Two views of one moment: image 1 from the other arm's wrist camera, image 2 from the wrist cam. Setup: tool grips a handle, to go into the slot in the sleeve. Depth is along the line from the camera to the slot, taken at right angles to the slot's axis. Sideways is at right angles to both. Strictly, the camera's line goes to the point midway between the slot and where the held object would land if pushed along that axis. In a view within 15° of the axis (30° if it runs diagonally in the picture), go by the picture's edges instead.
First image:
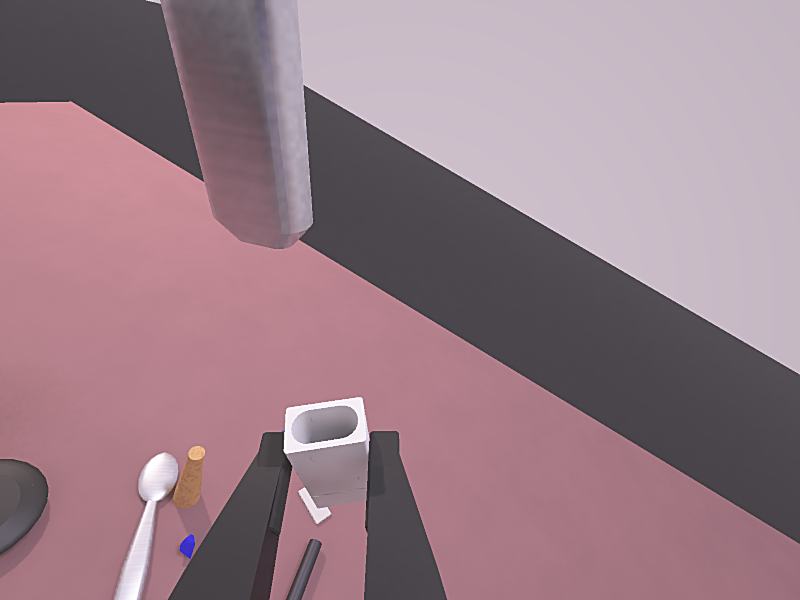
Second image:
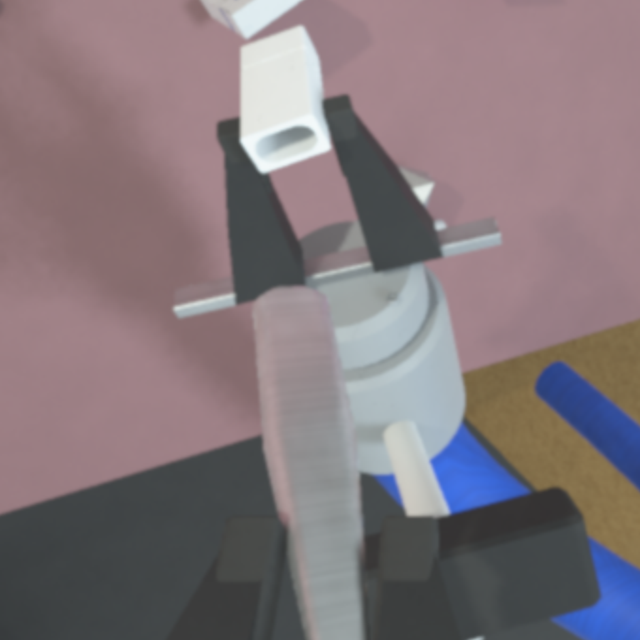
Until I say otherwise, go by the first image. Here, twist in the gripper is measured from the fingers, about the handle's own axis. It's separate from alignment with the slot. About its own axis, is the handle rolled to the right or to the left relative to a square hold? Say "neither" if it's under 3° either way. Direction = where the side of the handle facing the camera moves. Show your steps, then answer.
Across its leading end, its midline runs from (240, 233) to (293, 244)
Square in the fingers, that would run from (237, 234) to (295, 242)
So it's rolled about 8° to the left
Answer: Left
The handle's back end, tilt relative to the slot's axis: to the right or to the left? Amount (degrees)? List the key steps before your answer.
Leading end at (266, 238)
20 mm back along its center line: (246, 108)
If it were straight, that would be at (225, 115)
The difference has a component of 22.6 px to the right
At about 7.8 px/mm, that's 22.6 / 7.8 = 2.9 mm
Its back end leans asin(2.9 / 20) = 8° that way, so its leading end points to the left
Answer: Right, 8°
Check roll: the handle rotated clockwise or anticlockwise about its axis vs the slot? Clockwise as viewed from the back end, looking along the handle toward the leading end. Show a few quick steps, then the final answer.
Across its leading end, its midline runs from (240, 233) to (293, 244)
Matched to the slot, that would run from (234, 239) to (297, 238)
So it's rolled about 25° clockwise
Answer: Clockwise
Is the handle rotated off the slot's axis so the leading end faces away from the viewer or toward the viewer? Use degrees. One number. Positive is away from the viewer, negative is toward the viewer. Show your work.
If it were straight, the handle would be seen about 56° from end-on
It's seen about 62° from end-on
Its back end leans 62 - 56 = 6° away from the viewer, so its leading end points toward the viewer
Answer: -6
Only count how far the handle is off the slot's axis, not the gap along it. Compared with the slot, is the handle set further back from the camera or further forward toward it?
Further back
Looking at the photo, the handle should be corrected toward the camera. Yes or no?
Yes
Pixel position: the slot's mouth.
(325, 423)
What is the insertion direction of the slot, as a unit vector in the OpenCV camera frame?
[0.02, 0.69, 0.72]
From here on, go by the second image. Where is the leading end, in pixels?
(290, 295)
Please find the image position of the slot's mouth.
(286, 144)
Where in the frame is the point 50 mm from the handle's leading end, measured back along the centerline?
(314, 468)
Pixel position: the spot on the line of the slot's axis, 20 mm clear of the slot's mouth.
(289, 189)
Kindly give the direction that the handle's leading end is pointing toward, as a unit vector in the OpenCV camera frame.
[-0.28, -0.60, 0.75]
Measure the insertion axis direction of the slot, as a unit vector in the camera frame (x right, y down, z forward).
[-0.21, -0.73, 0.65]
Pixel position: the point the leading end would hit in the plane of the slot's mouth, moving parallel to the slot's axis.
(280, 134)
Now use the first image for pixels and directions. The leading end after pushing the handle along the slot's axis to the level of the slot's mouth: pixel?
(324, 412)
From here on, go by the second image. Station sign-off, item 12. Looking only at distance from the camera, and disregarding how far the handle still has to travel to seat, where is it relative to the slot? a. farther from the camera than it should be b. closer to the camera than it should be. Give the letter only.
b
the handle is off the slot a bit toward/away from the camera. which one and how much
toward, 3.3 mm
